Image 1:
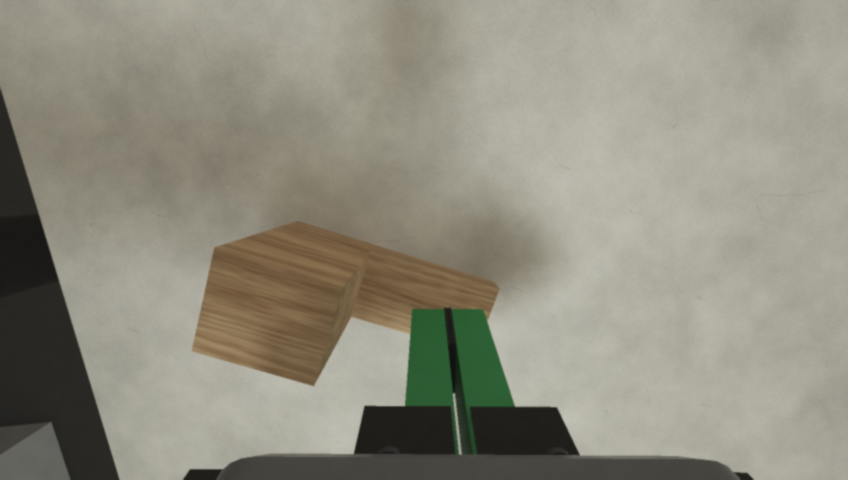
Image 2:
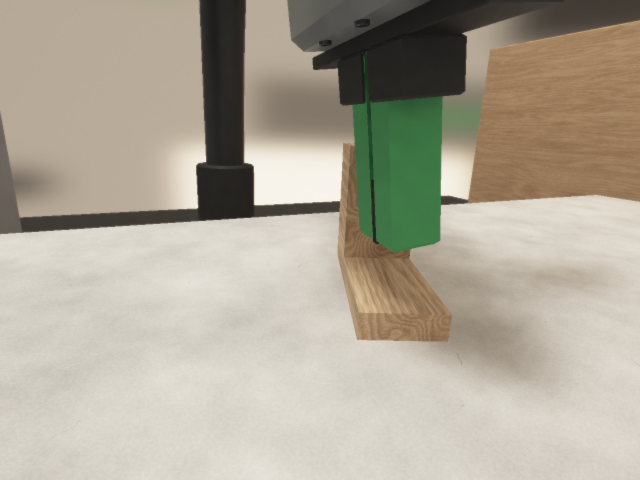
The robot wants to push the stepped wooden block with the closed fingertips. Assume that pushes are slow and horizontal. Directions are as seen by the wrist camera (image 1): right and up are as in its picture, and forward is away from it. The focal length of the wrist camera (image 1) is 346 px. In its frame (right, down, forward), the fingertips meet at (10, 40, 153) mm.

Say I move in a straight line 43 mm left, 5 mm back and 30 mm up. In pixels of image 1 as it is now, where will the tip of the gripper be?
(346, 263)

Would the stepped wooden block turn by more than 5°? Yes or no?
Yes

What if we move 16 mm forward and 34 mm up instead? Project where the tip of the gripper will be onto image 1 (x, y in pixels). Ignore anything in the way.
(444, 252)

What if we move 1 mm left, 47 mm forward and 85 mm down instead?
(439, 454)

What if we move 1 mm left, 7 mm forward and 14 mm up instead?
(443, 296)

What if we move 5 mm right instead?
(458, 329)

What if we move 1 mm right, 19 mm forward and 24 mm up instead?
(445, 271)

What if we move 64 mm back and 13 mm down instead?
(462, 441)
